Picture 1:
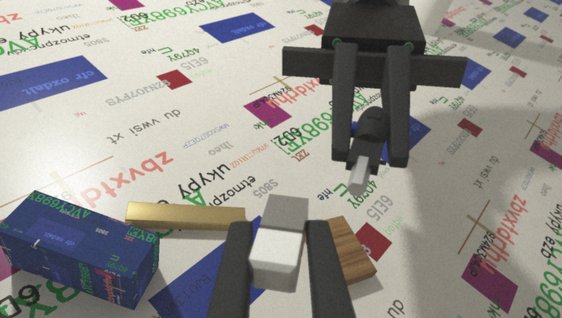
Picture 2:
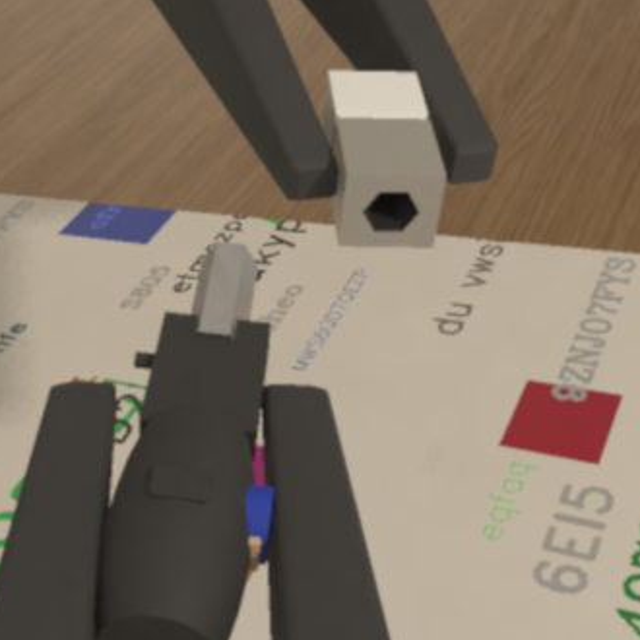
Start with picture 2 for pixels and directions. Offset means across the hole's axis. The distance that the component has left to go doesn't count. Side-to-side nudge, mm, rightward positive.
18 mm
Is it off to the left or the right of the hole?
left
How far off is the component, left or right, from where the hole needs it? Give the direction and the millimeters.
18 mm left
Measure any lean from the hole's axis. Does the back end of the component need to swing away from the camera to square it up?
Yes
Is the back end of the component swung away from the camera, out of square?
No
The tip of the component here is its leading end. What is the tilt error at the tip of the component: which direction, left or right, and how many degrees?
Right, 8°
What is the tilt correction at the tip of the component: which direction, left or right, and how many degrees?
Left, 8°
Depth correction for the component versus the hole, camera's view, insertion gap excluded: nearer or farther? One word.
farther
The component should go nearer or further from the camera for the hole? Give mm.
Further, 4 mm.
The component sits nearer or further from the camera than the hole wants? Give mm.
Nearer, 4 mm.
